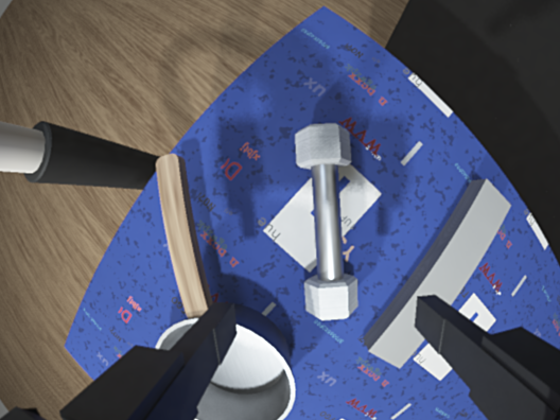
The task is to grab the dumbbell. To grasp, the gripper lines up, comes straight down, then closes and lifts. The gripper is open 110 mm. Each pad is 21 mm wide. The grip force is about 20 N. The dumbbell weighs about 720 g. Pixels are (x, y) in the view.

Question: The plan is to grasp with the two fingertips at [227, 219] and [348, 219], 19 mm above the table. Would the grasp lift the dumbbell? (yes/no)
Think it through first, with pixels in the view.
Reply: Way in: clear.
The fingers overlap it by 14 mm from their tips.
Width at the pads: 23 mm
Once gripped, the pads press on it head-on.
Weight: about 720 g
Center of mass: [327, 222], 3 mm horizontally from the middle of where it's gripped
The pads can hold that.
Answer: yes
